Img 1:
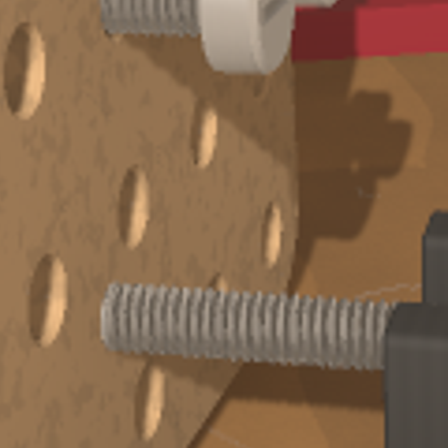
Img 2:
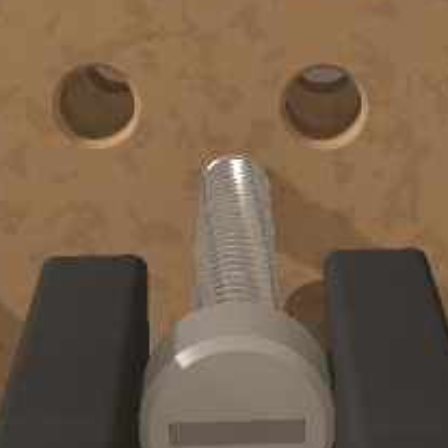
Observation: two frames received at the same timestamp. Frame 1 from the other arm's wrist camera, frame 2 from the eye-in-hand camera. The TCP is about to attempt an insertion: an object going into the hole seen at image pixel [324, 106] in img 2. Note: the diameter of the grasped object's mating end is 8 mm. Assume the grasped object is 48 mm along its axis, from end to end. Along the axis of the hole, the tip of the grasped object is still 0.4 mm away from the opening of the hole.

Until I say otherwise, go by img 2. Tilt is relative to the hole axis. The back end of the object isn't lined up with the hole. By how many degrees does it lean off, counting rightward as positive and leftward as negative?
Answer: +4°
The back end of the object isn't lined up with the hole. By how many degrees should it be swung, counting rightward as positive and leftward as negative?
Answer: -4°
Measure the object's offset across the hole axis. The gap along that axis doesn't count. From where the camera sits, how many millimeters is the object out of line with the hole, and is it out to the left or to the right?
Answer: 9.3 mm, to the left
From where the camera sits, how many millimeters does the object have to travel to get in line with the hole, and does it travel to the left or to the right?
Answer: 9.3 mm, to the right
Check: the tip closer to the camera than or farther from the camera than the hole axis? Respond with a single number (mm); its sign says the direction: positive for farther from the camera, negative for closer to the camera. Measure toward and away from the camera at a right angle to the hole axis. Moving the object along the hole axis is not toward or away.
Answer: 9.8
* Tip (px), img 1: (110, 316)
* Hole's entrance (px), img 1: (133, 207)
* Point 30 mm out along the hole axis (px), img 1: (386, 227)
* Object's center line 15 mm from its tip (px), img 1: (239, 325)
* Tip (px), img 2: (234, 186)
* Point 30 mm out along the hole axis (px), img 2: (327, 220)
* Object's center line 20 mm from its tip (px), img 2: (235, 268)
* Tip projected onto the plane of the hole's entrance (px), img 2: (234, 185)
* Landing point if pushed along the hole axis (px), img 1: (107, 315)
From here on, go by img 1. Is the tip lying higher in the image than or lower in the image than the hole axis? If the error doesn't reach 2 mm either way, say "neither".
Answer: Lower
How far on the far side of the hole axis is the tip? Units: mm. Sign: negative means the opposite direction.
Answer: -5.0
